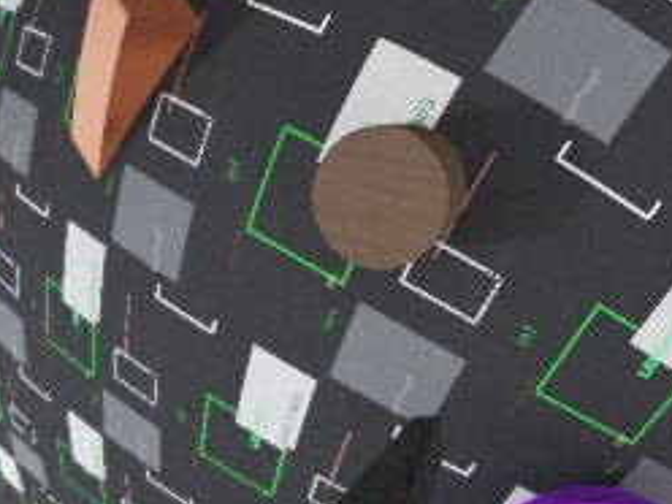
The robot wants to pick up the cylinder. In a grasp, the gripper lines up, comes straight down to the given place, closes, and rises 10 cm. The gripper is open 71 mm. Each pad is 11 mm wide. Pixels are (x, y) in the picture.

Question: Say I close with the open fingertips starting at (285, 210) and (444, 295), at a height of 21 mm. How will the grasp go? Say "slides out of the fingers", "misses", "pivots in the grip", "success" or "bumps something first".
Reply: slides out of the fingers
